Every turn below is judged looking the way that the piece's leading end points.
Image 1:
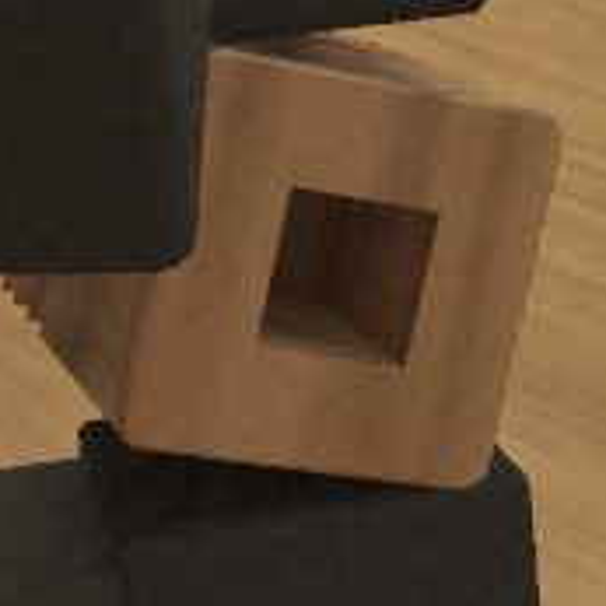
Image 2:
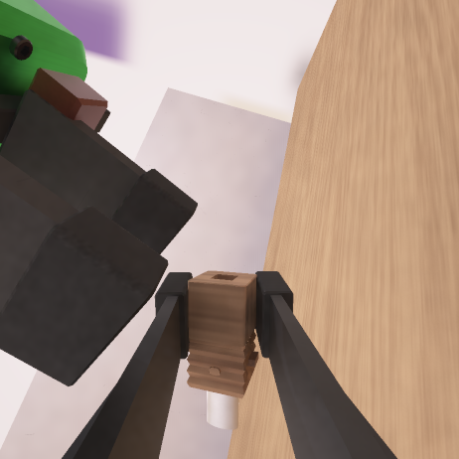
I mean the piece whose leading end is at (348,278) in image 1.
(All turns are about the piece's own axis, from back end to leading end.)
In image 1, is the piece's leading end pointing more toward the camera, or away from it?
toward
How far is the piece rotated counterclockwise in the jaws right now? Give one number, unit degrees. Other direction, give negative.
19
